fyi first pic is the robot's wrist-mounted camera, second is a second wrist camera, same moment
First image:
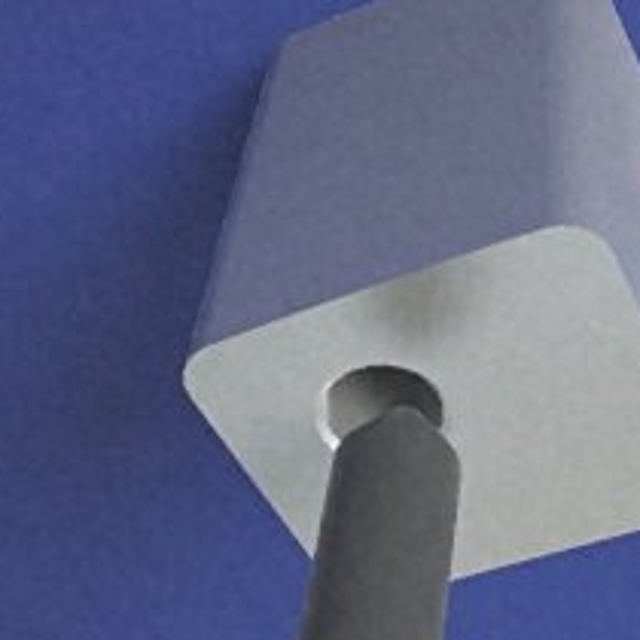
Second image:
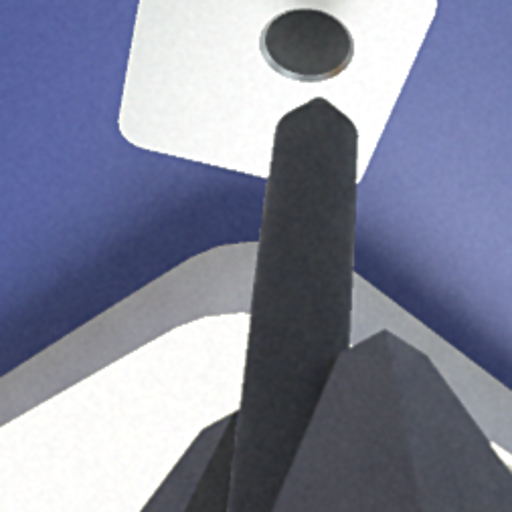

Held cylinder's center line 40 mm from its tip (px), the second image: (293, 401)
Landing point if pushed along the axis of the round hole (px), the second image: (323, 76)
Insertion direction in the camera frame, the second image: [0.05, -0.81, 0.58]
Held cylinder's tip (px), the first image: (405, 417)
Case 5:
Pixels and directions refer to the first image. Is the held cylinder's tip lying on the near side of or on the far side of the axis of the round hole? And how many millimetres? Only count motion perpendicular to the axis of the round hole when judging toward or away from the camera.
Near side, 4.5 mm
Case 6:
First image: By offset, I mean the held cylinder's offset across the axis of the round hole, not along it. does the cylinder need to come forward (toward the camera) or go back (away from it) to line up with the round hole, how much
back, 4.5 mm
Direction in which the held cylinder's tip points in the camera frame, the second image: [0.02, -0.80, 0.60]
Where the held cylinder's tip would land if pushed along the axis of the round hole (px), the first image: (409, 376)
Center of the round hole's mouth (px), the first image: (382, 417)
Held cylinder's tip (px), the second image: (319, 103)
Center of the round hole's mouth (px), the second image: (306, 46)
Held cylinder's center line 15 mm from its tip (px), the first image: (382, 561)
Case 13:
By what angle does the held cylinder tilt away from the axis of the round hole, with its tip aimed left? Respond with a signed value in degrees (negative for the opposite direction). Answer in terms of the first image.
-2
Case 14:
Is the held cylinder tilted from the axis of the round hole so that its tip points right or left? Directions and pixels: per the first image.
Right
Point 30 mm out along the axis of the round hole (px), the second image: (275, 245)
